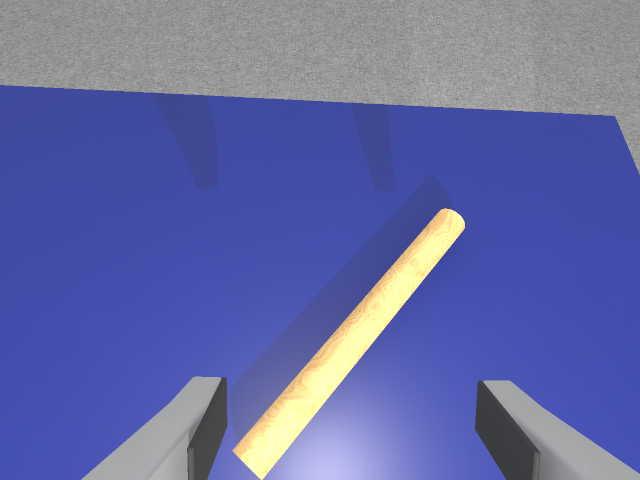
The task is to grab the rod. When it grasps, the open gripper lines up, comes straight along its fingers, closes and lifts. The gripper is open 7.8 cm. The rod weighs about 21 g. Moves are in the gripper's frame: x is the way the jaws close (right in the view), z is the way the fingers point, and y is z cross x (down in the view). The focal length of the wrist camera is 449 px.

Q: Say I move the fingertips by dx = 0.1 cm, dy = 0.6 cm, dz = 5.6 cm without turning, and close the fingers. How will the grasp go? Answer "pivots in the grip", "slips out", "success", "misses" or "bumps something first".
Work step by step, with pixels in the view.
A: Open fingertips: [255, 352] and [433, 355]
Their height above the table: 1.9 cm
Way in: clear.
The fingers overlap it by 0.4 cm from their tips.
They meet a corner or a slope.
That's too steep for friction to hold.
Answer: slips out

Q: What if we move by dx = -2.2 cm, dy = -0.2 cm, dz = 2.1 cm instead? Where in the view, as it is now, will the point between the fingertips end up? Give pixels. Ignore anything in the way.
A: [285, 369]

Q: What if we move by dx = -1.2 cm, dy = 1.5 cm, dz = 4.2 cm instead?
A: [315, 387]

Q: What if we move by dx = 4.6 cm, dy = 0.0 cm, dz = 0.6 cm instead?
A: [490, 395]
